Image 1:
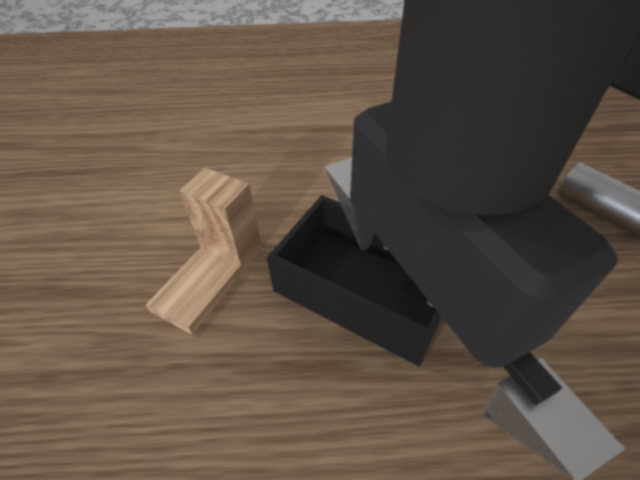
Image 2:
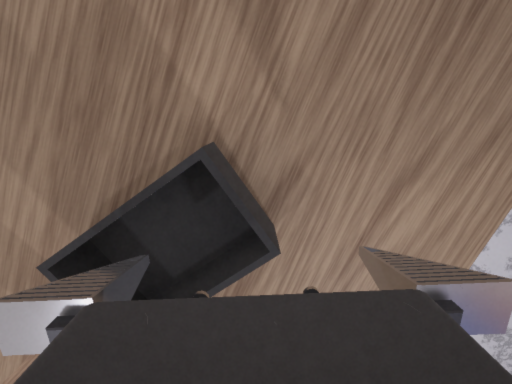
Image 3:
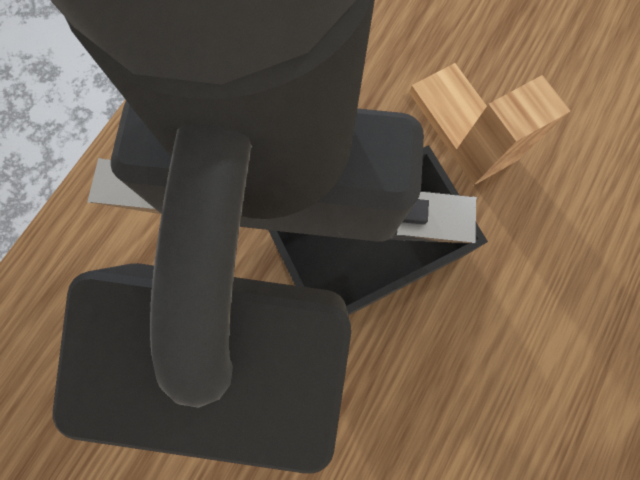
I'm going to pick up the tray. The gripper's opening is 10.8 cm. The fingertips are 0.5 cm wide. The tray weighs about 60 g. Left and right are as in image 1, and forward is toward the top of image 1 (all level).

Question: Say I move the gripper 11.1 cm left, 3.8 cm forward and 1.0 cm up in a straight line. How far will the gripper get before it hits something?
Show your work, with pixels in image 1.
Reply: Path of the gripper's tip: [416, 317] to [219, 254]
Height above the table: 3.7 cm to 4.7 cm
After 6.3 cm, a finger hits the stepped wooden block at [249, 183].
Answer: About 6.3 cm
